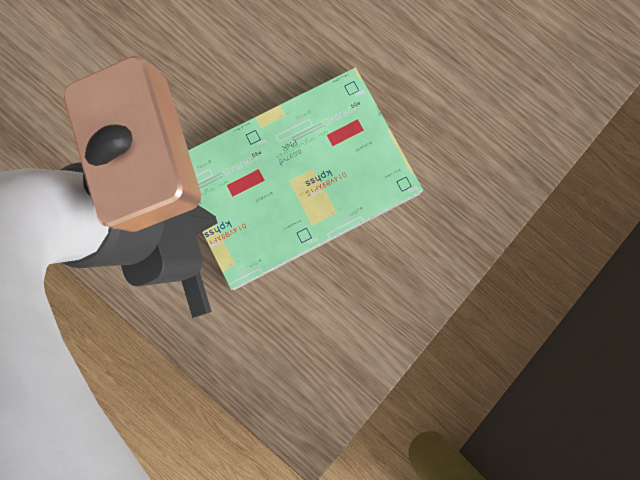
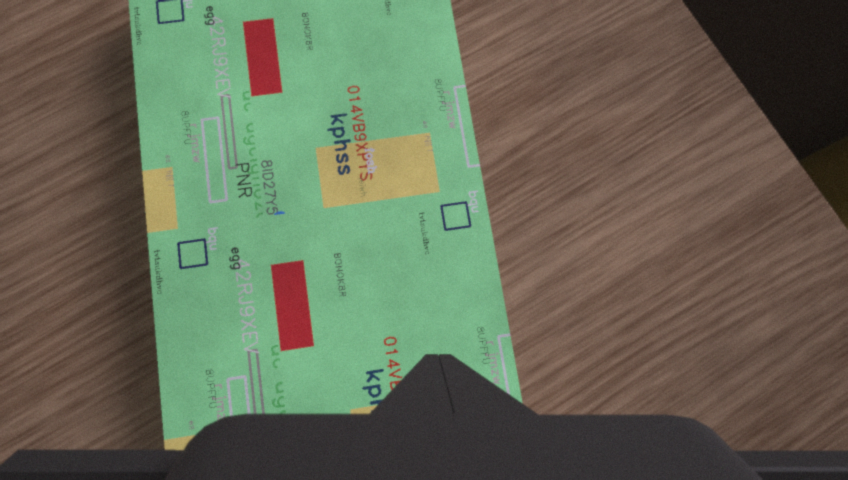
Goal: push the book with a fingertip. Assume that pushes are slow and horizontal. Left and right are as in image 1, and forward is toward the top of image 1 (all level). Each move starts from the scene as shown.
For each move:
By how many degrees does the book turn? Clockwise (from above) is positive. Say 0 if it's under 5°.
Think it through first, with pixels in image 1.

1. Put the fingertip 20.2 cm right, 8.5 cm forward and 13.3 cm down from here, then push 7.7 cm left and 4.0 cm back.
Center of mass: [295, 178]
Path: [438, 159] to [362, 198]
Looking along the push, its line passes 4.9 cm left of the center of mass.
Pushing on the left turns it clockwise.
Answer: 15

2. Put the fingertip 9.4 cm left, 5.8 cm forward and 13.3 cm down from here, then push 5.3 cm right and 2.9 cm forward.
Center of mass: [295, 178]
Path: [145, 185] to [198, 157]
Looking along the push, its line passes 6.6 cm left of the center of mass.
Pushing on the left turns it clockwise.
Answer: 8

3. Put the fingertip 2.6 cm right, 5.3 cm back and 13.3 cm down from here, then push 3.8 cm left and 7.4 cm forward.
Center of mass: [295, 178]
Path: [262, 295] to [225, 220]
Looking along the push, its line passes 8.2 cm left of the center of mass.
Pushing on the left turns it clockwise.
Answer: 25

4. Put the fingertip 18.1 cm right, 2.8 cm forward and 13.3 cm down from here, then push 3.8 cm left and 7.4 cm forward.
Center of mass: [295, 178]
Path: [418, 214] to [379, 142]
Looking along the push, its line passes 9.3 cm right of the center of mass.
Pushing on the right turns it counterclockwise.
Answer: -26

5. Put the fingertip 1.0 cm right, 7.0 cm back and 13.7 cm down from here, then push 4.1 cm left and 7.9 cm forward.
Center of mass: [295, 178]
Path: [246, 312] to [207, 233]
Looking along the push, its line passes 10.4 cm left of the center of mass.
Pushing on the left turns it clockwise.
Answer: 22

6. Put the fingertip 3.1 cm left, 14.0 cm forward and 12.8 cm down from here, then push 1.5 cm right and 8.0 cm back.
Center of mass: [295, 178]
Path: [209, 104] to [221, 181]
Looking along the push, its line passes 7.3 cm right of the center of mass.
Pushing on the right turns it counterclockwise.
Answer: -18

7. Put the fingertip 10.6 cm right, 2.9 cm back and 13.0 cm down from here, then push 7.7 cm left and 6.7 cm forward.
Center of mass: [295, 178]
Path: [344, 271] to [267, 204]
Looking along the push, its line passes 3.9 cm left of the center of mass.
Pushing on the left turns it clockwise.
Answer: 27
